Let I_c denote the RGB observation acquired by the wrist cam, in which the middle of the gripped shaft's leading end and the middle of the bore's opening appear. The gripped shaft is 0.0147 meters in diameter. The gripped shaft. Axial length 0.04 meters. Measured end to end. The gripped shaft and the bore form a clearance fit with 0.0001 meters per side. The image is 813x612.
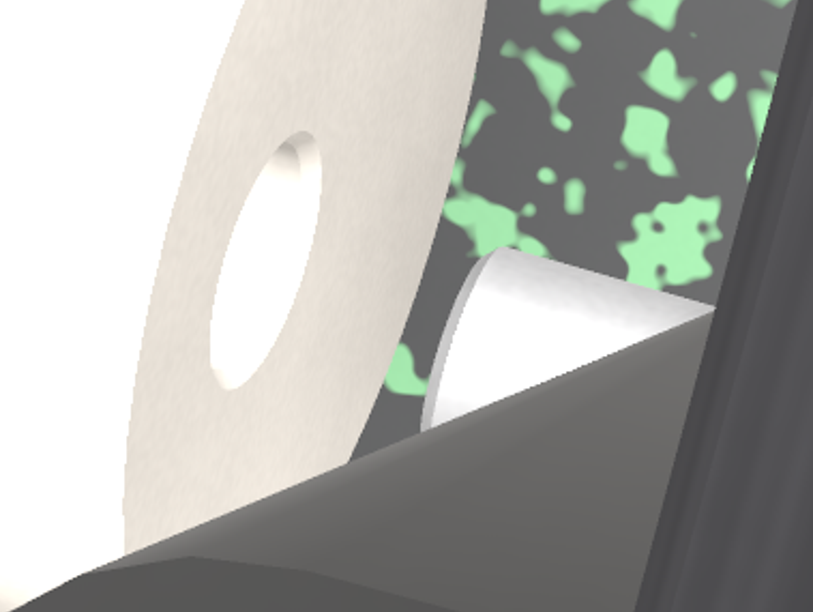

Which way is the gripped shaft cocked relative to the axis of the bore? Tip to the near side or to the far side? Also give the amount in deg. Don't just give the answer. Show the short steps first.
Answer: Tip at (457, 355)
10 mm back along its center line: (613, 398)
If it were straight, that would be at (613, 398)
The difference has a component of 0.0 px to the far side
At about 1.63 px/mm, that's 0.0 / 1.63 = 0.0 mm
Its rear end leans asin(0.0 / 10) = 0° that way
So: 0°

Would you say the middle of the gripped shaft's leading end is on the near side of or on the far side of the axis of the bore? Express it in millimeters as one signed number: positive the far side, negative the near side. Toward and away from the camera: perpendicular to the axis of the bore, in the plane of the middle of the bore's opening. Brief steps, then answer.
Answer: Tip at (457, 355), bore at (268, 260)
Gap along the axis ≈ 13.0 mm
Pushed straight in, it lands at (250, 297)
Its miss has a component of 5.9 px to the near side
Scale that way ≈ 4.73 px/mm
Offset = 5.9 / 4.73 = 1.2 mm
So: -1.2

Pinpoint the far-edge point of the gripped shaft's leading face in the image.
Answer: (475, 359)

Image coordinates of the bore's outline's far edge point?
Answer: (299, 270)

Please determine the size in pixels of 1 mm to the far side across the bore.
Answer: 4.7
